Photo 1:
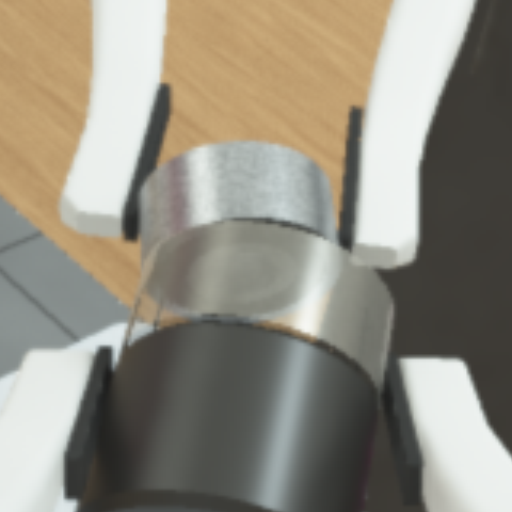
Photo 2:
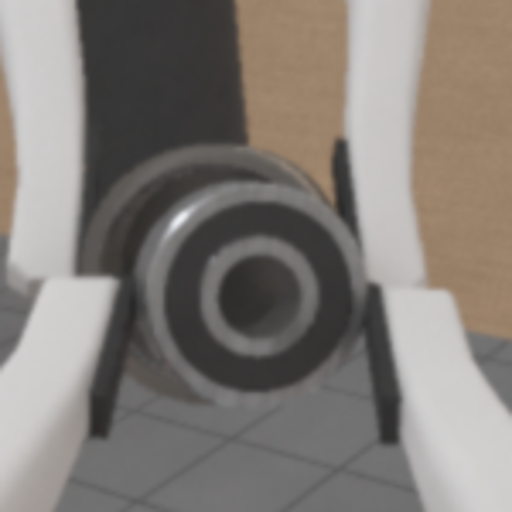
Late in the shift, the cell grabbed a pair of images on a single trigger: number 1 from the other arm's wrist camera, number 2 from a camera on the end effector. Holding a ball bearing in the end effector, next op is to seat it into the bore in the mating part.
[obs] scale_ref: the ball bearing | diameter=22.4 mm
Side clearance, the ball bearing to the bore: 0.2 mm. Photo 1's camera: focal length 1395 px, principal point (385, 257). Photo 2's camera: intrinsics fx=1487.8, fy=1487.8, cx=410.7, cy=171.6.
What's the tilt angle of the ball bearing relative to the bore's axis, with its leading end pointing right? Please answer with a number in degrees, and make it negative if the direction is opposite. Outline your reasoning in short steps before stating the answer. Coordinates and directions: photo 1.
Leading end at (242, 273)
10 mm back along its center line: (236, 201)
If it were straight, that would be at (258, 203)
The difference has a component of 22.6 px left
At about 8.63 px/mm, that's 22.6 / 8.63 = 2.6 mm
Its rear end leans asin(2.6 / 10) = 15° that way, so its leading end points right
Answer: 15

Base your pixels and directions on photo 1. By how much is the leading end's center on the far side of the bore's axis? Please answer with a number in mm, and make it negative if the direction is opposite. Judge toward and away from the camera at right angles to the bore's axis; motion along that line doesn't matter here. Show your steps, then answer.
Leading end at (242, 273), bore at (268, 297)
Gap along the axis ≈ 3.1 mm
Pushed straight in, it lands at (237, 296)
Its miss has a component of 5.9 px farther from the camera
Scale that way ≈ 4.78 px/mm
Offset = 5.9 / 4.78 = 1.2 mm
Answer: 1.2
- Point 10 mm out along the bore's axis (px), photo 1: (283, 225)
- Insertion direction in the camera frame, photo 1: [-0.13, 0.81, -0.57]
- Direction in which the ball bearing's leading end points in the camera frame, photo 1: [0.13, 0.84, -0.53]
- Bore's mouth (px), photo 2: (210, 275)
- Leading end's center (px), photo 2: (240, 287)
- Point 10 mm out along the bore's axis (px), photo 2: (200, 283)
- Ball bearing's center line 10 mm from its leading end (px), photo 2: (259, 296)
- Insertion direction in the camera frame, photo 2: [-0.03, -0.01, 1.00]
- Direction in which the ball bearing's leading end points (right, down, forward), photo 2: [-0.30, -0.01, 0.96]
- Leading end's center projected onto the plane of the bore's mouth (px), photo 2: (242, 285)

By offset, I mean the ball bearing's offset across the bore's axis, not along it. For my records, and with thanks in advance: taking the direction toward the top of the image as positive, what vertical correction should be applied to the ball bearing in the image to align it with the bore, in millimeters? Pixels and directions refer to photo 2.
+1.1 mm

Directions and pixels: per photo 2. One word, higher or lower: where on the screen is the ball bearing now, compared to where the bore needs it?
lower
